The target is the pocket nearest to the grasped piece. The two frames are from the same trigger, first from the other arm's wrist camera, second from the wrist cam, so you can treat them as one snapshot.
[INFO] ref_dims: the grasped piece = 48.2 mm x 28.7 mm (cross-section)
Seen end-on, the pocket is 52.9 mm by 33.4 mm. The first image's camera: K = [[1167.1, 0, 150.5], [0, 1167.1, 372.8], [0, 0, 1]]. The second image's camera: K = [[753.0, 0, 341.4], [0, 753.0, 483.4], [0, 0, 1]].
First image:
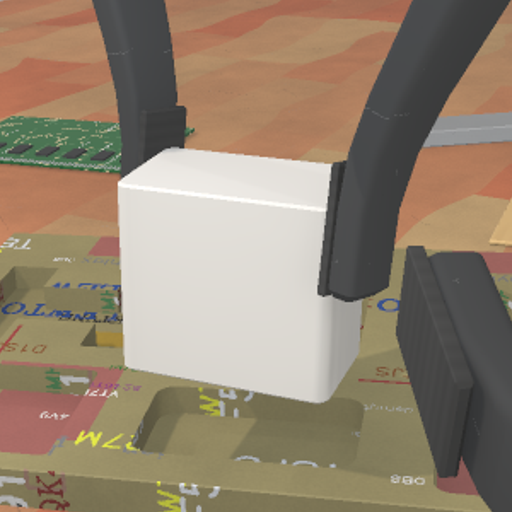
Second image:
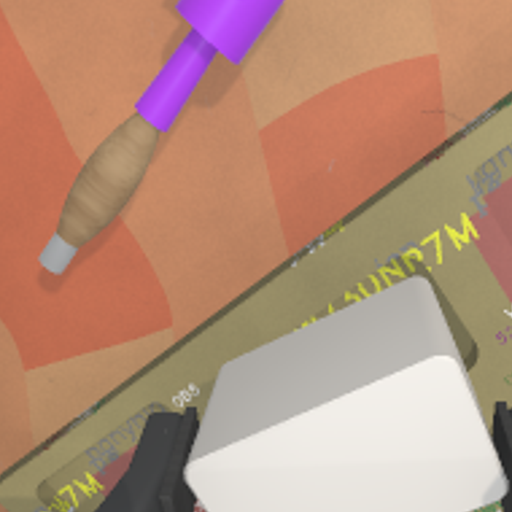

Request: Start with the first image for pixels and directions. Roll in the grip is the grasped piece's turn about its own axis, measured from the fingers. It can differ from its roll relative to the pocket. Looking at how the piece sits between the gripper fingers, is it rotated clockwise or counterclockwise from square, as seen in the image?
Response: Counterclockwise
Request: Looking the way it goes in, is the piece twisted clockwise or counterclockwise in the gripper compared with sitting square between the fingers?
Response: It's twisted counterclockwise in the gripper.
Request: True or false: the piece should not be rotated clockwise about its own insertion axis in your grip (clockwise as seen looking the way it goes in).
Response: False
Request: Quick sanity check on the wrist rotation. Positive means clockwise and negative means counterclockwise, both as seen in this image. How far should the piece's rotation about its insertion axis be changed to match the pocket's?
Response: -10°
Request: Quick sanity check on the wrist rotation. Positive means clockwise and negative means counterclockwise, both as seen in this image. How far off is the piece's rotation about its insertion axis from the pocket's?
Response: 10°
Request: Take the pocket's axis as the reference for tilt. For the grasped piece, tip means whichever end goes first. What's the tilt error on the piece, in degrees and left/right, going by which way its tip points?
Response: 2° left
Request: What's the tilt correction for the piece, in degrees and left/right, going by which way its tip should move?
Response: 2° right
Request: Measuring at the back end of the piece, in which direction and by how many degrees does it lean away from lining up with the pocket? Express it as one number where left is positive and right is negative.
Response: -2°
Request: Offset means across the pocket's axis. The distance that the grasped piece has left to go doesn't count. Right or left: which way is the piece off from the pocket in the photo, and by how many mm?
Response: Left, 1.6 mm
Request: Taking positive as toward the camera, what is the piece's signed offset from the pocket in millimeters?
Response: +6.6 mm
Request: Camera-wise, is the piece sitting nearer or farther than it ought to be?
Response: nearer
